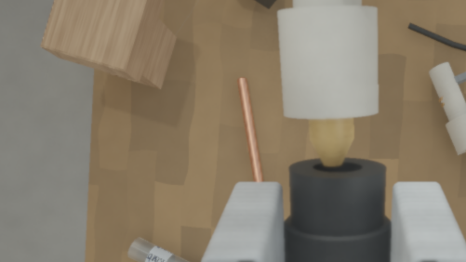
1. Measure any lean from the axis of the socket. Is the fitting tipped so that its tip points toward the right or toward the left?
Its tip points toward the right.

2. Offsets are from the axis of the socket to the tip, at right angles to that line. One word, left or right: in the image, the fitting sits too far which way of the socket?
left
